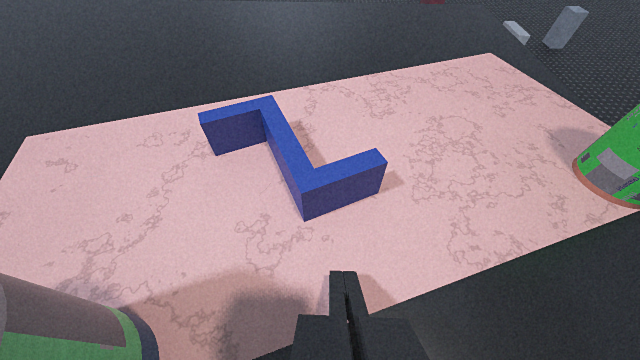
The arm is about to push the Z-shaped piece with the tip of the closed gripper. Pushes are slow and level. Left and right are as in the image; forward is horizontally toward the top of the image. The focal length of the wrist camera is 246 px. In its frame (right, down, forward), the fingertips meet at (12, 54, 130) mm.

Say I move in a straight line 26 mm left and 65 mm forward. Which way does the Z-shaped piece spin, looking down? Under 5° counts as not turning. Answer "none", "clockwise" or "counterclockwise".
none
